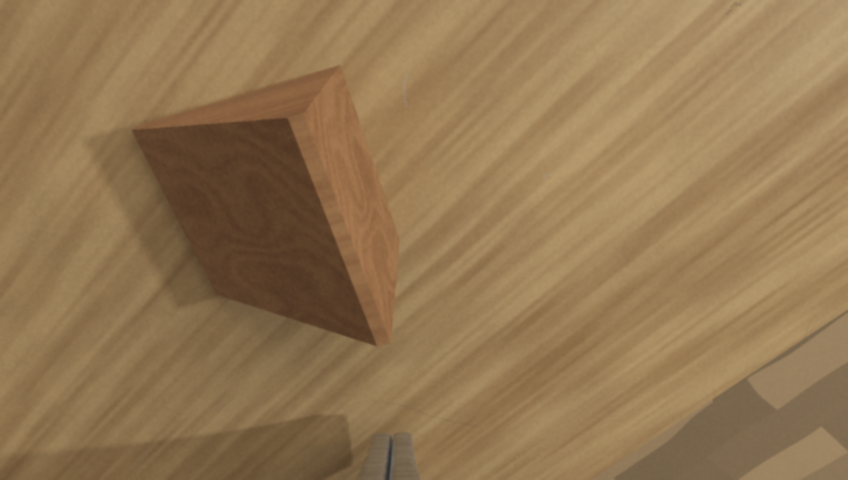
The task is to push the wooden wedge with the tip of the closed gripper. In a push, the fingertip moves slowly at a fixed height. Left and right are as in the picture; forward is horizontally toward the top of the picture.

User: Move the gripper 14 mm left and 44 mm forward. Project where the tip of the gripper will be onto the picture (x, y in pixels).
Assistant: [311, 274]

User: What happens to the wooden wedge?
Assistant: It slides along with almost no turn.
